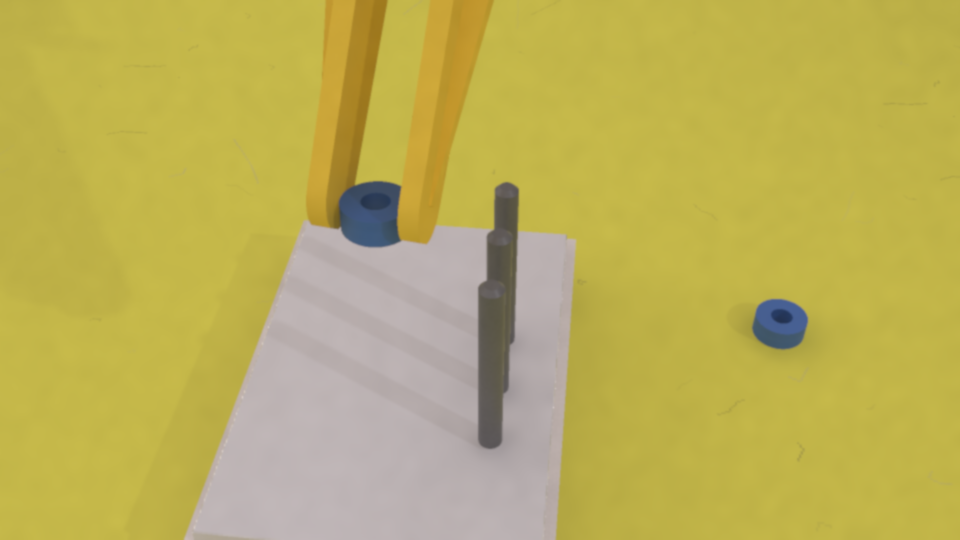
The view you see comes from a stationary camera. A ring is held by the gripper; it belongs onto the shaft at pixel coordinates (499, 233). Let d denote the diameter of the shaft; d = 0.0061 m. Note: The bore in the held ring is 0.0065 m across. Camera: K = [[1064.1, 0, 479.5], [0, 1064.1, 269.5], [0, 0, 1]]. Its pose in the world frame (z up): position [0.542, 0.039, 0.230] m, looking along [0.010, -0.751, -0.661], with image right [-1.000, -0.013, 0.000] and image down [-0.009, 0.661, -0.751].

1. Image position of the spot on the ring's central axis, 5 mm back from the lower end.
(376, 207)

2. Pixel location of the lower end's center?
(377, 226)

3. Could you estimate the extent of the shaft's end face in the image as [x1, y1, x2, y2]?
[492, 228, 507, 237]

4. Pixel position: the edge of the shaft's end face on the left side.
(492, 233)

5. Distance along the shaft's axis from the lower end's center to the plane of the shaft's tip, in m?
0.0110 m

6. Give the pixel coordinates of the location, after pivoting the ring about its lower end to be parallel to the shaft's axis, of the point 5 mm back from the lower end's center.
(375, 208)

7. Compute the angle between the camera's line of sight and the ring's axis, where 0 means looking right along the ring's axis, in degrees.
54°

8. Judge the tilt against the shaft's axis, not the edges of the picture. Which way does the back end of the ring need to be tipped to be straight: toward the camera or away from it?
The back end needs to be tipped toward the camera.

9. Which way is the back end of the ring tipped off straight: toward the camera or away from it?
The back end is tipped away from the camera.

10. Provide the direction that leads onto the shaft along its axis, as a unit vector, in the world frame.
[0.00, 0.00, -1.00]

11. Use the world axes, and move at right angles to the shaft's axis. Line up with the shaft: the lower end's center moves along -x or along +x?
-x

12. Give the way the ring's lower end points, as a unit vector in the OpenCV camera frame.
[-0.01, 0.79, 0.62]

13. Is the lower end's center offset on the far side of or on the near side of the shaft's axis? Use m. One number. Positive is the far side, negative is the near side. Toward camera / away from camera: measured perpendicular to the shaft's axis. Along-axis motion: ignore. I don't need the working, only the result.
-0.0101

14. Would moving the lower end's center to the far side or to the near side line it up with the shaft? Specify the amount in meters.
far side, 0.0101 m

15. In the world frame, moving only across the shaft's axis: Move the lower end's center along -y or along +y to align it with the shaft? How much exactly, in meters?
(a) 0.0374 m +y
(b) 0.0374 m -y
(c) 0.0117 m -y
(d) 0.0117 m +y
c

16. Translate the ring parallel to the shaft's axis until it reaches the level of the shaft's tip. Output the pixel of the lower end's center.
(380, 265)

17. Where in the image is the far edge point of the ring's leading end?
(378, 206)

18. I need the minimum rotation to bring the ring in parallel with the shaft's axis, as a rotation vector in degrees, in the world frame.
[-3, 1, 0]

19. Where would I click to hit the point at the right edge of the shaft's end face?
(507, 232)

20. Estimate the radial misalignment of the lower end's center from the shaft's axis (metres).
0.0290 m
